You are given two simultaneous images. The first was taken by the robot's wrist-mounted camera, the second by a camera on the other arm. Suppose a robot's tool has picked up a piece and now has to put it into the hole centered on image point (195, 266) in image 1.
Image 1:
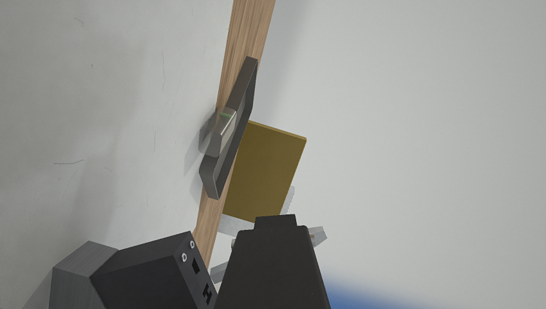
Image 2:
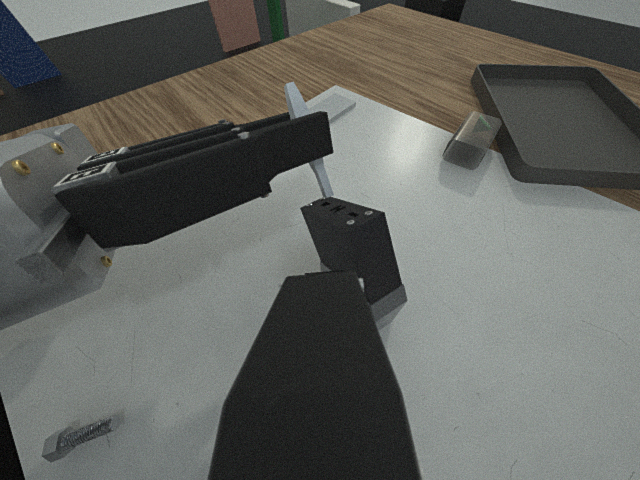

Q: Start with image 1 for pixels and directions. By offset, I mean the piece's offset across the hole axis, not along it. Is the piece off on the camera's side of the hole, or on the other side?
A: the other side

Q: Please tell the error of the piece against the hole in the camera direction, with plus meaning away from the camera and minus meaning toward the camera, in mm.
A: +4.8 mm

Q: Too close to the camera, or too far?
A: Too far.

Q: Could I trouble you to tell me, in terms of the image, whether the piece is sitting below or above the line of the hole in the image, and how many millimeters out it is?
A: Below, 6.9 mm

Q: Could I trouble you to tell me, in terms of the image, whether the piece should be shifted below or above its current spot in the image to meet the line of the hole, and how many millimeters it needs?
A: Above, 6.9 mm

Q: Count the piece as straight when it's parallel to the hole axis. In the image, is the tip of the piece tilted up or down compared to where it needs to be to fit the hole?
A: down
